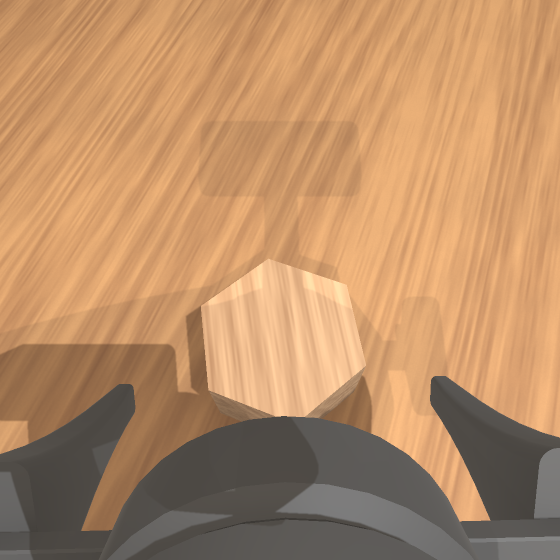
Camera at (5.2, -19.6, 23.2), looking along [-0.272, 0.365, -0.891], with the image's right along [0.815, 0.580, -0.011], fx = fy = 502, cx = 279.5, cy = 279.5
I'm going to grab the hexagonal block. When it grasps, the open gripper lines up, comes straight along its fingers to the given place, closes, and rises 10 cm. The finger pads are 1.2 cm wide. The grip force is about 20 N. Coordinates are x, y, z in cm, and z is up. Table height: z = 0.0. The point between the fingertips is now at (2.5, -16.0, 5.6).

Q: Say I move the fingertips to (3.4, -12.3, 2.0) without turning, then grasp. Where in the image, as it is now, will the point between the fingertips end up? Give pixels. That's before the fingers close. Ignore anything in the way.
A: (348, 357)

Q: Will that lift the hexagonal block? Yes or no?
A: No

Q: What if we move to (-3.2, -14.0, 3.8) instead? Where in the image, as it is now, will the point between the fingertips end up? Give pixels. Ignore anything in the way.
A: (201, 290)

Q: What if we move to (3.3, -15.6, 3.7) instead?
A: (306, 409)

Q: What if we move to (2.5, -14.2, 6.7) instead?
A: (312, 343)

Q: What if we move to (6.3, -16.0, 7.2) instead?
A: (383, 452)

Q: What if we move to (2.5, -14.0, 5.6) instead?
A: (314, 349)

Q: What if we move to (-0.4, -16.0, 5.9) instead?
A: (217, 346)
